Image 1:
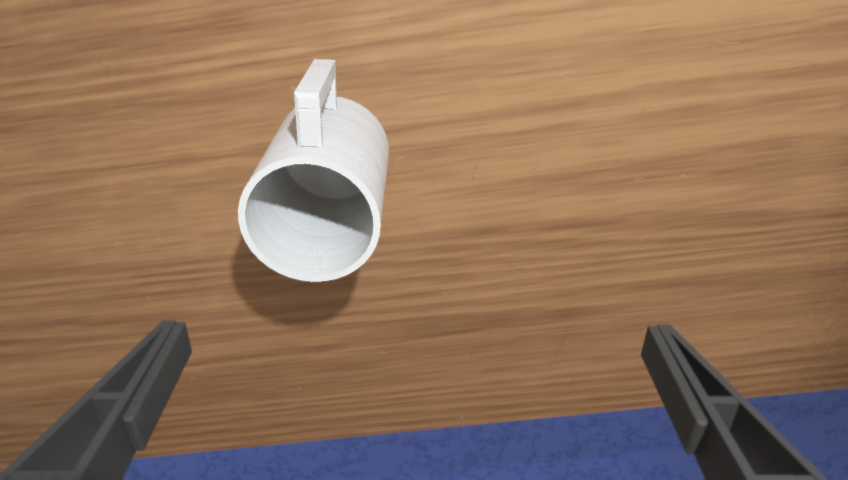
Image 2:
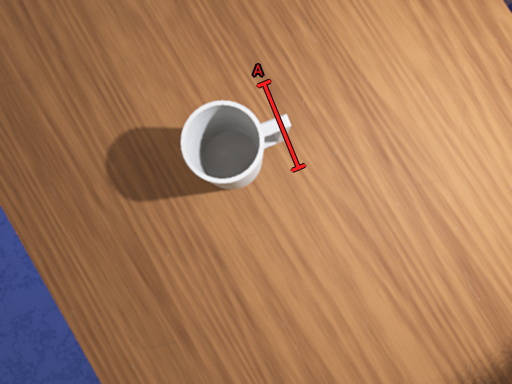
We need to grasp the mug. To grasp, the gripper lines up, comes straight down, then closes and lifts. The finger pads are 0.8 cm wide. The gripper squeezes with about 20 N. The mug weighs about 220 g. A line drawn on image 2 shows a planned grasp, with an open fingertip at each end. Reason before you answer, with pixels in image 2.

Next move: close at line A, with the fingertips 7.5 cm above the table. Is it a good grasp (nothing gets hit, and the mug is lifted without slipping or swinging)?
Open fingertips: [264, 83] and [298, 167]
Way in: clear.
The fingers overlap it by 1.2 cm from their tips.
Width at the pads: 1.1 cm
Once gripped, the pads press on it head-on.
Weight: about 220 g
Center of mass: [233, 150], 5.0 cm horizontally from the middle of where it's gripped
The pads can hold that.
Answer: Yes
